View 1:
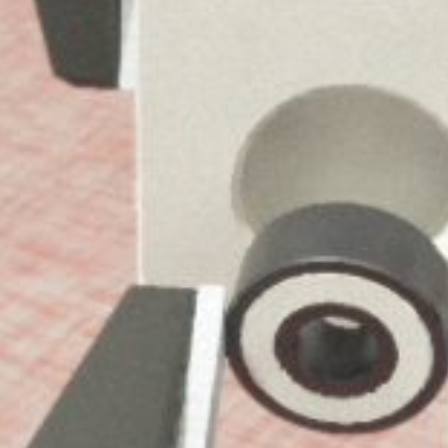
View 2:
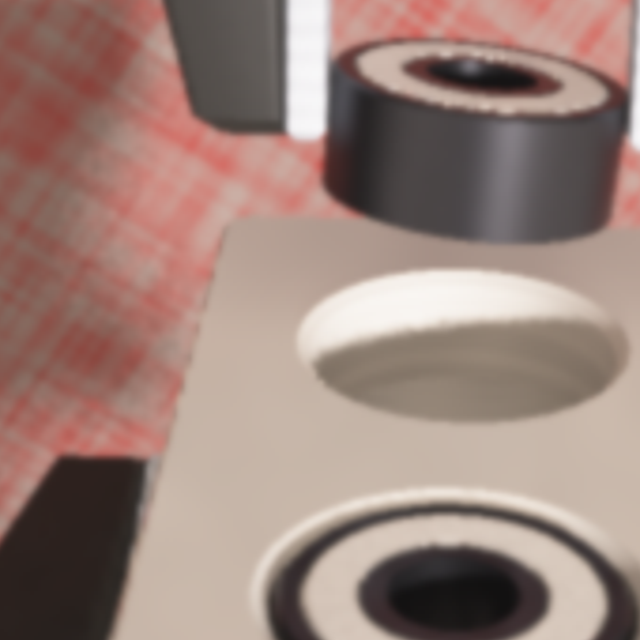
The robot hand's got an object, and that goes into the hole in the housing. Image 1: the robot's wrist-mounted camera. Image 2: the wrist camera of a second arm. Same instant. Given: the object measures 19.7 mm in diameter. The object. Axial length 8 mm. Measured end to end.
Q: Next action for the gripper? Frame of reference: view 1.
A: Swing the object's back end 5.1° to the right and 6.1° toward the viewer, pivoting on its leading end. Shift the object 5 mm toward the viewer. Then slide it straight in.
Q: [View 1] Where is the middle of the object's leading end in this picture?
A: (347, 294)
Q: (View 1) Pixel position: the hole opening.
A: (351, 195)
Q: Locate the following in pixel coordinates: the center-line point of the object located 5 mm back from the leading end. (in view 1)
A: (340, 329)
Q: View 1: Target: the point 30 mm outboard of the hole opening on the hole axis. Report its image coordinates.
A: (342, 384)
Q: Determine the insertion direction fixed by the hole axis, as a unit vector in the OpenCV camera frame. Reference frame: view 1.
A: [0.03, -0.55, 0.84]
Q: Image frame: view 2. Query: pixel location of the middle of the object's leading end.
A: (467, 195)
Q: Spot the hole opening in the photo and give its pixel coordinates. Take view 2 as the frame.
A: (463, 342)
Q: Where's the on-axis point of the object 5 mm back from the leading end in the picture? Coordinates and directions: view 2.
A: (476, 122)
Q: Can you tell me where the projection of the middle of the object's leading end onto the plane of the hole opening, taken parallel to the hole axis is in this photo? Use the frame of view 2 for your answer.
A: (463, 305)
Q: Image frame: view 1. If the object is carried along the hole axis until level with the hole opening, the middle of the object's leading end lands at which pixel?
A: (349, 247)
